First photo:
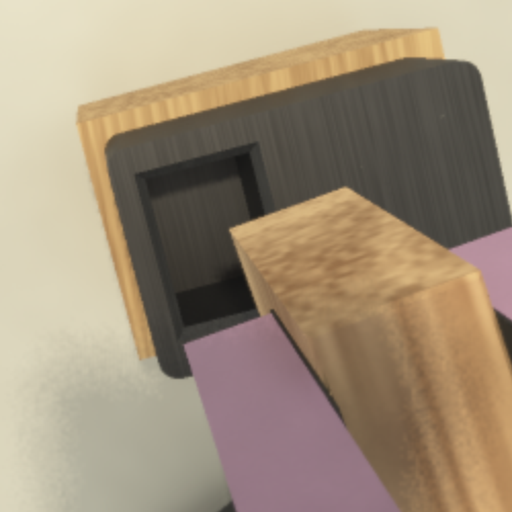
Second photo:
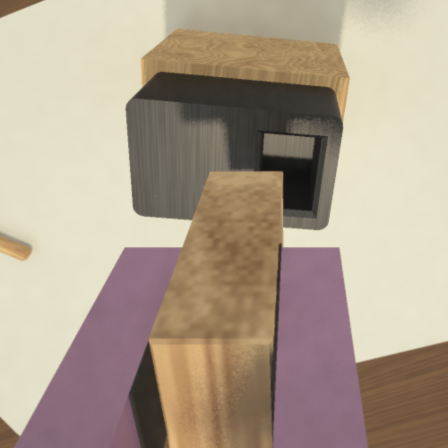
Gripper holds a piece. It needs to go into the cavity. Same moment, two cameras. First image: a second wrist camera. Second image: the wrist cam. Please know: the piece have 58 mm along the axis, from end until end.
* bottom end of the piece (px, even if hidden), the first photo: [315, 291]
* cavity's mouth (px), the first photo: [217, 242]
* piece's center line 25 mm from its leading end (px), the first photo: [355, 336]
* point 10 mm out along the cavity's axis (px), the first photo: [224, 253]
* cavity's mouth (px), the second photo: [287, 176]
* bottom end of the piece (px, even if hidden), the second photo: [248, 215]
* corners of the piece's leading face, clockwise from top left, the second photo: [212, 172], [280, 172], [281, 254], [220, 254]
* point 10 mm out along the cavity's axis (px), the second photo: [287, 190]
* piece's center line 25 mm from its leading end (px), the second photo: [239, 273]
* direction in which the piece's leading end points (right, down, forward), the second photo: [0.00, -0.41, 0.91]
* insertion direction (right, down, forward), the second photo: [0.00, -0.42, 0.91]
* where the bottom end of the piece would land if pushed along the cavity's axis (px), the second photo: [257, 163]
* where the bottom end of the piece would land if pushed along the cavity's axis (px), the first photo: [278, 250]
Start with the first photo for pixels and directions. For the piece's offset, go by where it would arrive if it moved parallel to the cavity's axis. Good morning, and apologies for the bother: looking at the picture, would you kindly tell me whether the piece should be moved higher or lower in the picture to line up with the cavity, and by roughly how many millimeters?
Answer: Higher, by 1.5 mm
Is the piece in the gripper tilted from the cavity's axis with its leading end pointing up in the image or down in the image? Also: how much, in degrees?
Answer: 1° up
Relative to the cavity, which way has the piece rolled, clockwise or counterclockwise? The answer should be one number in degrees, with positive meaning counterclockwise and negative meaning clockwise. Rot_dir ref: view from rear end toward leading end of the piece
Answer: 6
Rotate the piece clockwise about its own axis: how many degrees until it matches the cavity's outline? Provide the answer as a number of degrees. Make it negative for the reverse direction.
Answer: 6
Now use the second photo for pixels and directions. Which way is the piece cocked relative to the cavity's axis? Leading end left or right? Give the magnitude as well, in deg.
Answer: 0°
